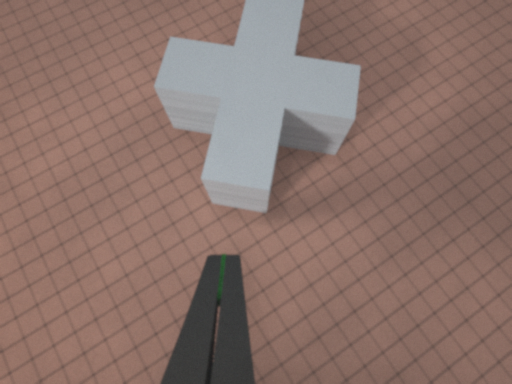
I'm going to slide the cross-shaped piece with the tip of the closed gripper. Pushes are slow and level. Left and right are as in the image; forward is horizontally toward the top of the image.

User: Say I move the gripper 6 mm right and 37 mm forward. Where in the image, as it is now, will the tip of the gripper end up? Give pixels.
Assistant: (239, 172)

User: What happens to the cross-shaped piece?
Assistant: It slides along with almost no turn.

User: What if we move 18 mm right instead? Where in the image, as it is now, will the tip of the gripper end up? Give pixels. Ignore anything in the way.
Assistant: (270, 258)
